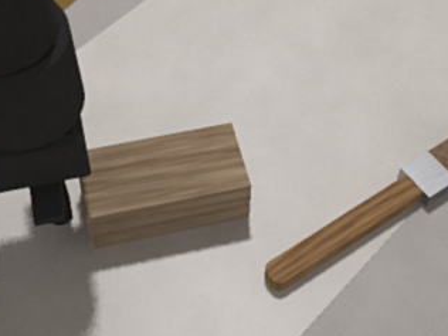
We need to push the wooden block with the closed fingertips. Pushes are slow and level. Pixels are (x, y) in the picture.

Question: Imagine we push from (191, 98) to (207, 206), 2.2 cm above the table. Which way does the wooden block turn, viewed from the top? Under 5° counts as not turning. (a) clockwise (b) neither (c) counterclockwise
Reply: a
